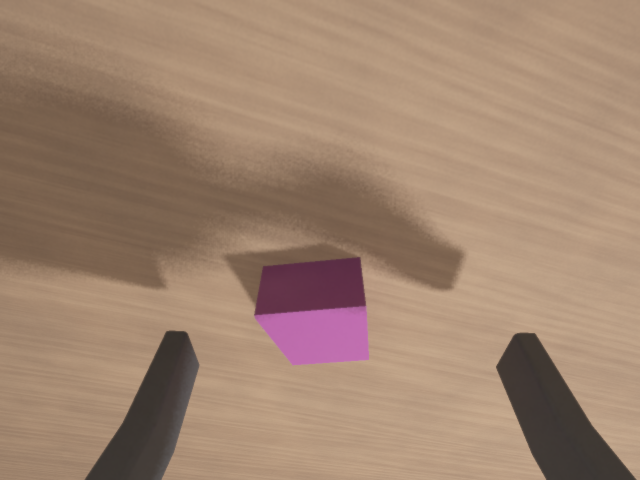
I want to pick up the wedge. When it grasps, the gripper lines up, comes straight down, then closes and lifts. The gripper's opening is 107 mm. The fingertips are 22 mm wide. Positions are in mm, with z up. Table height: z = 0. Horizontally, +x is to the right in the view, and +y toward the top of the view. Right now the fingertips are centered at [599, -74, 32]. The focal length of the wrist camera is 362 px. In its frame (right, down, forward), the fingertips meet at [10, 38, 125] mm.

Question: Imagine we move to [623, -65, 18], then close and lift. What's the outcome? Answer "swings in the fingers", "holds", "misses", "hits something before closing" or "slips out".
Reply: hits something before closing
